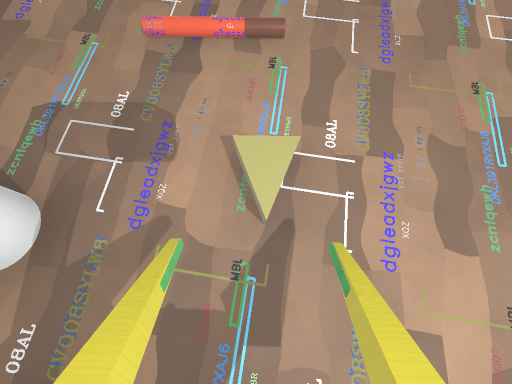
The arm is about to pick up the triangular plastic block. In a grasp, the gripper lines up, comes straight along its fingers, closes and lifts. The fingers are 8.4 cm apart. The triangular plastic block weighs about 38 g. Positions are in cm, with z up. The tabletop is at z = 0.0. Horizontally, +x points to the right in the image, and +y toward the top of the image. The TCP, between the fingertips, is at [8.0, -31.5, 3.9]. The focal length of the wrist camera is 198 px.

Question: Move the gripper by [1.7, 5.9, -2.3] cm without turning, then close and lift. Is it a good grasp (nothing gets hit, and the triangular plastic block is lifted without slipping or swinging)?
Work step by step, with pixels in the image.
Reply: Open fingertips: [223, 162] and [333, 165]
Their height above the table: 1.6 cm
Way in: clear.
The fingers overlap it by 1.9 cm from their tips.
Width at the pads: 3.7 cm
Once gripped, the pads press on it about 20° from head-on.
Weight: about 38 g
Center of mass: [265, 168]
The pads can hold that.
Answer: Yes.

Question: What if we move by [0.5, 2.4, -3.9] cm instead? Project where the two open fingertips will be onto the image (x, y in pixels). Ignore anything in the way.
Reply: [209, 211] and [314, 214]

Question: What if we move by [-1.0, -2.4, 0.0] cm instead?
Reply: [160, 287] and [316, 291]
